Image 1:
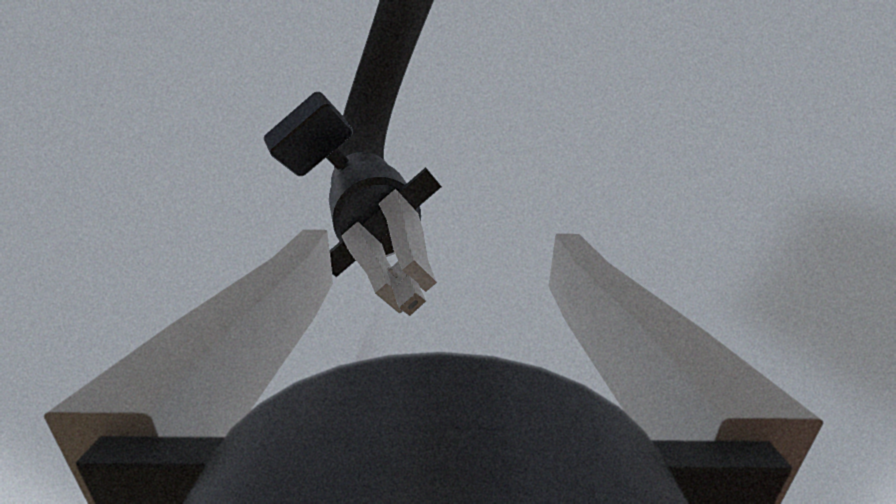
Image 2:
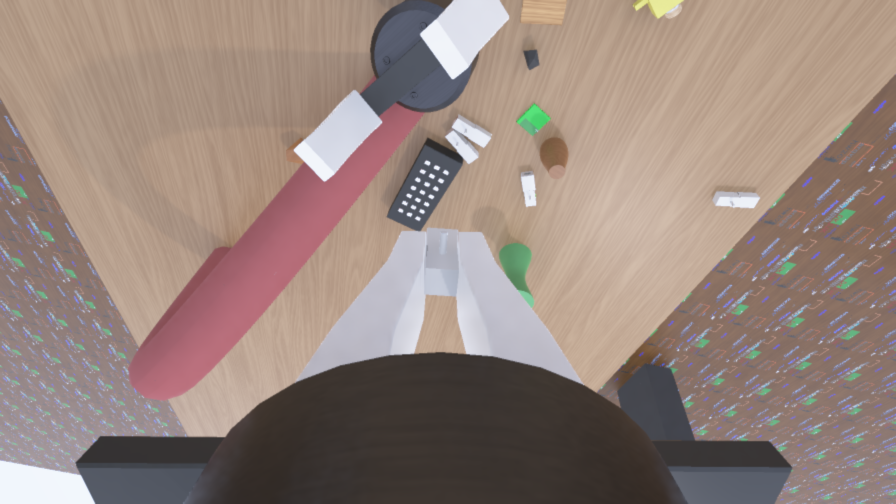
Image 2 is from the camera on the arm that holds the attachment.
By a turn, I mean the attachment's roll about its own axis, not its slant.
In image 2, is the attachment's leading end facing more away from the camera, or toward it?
Away

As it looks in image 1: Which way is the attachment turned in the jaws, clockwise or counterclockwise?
Counterclockwise
